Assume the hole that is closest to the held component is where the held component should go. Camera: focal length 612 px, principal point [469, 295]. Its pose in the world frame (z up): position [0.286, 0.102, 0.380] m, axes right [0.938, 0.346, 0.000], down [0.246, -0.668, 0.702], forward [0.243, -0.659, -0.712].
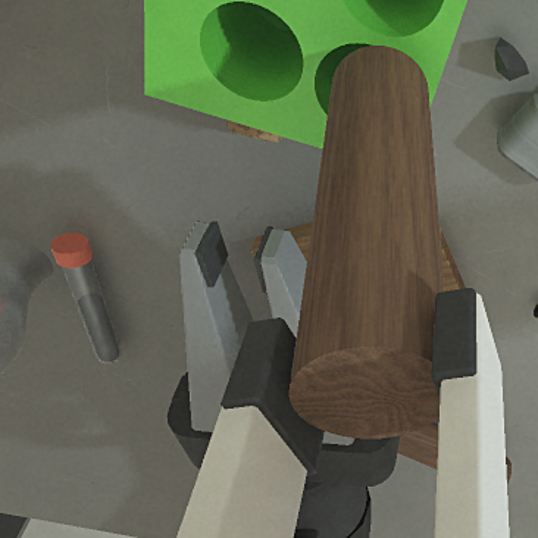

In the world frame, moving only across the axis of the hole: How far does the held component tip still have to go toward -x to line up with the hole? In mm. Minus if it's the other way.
5

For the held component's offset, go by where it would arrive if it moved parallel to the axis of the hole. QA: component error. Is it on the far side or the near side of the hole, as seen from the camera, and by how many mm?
Near side, 3 mm

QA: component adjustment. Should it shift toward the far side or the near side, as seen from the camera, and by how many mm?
Far side, 3 mm

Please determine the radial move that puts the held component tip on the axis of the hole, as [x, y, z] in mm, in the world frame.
[-4.9, -2.8, 0.0]

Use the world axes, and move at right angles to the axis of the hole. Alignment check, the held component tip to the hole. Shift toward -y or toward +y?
-y

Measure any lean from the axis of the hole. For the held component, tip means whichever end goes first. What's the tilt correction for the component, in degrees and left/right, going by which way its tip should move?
5.3° right

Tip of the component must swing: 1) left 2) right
2

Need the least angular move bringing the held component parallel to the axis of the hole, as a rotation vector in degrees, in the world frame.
[0, -5, 0]

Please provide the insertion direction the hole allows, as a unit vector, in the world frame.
[0.00, 0.00, -1.00]

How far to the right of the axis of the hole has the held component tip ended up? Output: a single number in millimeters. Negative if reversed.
5

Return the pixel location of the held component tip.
[380, 92]

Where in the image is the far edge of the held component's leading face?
[370, 132]

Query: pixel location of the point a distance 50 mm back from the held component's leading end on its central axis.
[377, 198]

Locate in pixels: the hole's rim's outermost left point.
[315, 76]

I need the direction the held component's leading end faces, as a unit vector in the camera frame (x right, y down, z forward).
[-0.08, -0.73, 0.68]

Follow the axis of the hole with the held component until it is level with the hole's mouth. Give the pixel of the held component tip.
[381, 88]

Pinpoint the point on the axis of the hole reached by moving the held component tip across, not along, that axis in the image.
[362, 95]
